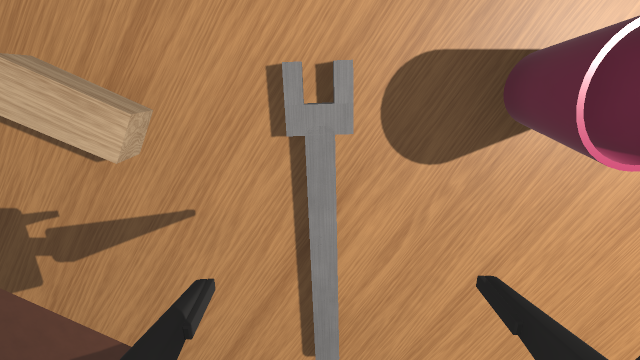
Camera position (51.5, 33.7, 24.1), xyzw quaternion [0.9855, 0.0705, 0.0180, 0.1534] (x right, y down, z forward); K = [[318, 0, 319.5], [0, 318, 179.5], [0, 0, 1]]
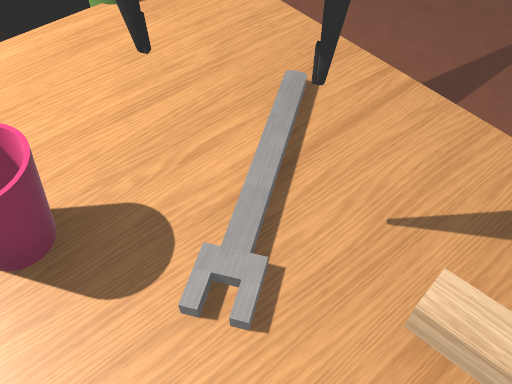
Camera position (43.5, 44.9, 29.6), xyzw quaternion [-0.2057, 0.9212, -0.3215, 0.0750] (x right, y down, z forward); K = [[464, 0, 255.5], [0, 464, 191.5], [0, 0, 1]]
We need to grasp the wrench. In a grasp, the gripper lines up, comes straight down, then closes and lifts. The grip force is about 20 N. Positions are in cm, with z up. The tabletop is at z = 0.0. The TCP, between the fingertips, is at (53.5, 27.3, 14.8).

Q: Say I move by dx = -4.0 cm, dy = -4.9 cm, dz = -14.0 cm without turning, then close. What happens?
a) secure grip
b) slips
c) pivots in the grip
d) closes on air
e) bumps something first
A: e

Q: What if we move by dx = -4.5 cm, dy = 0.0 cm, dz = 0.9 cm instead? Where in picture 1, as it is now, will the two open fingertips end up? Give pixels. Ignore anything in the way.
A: (56, 285) and (349, 282)

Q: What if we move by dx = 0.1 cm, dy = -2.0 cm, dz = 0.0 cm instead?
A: (214, 331) and (461, 328)

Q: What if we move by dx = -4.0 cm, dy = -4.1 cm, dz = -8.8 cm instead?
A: (190, 245) and (330, 244)

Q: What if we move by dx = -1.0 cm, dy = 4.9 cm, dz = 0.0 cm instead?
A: (188, 138) and (491, 136)
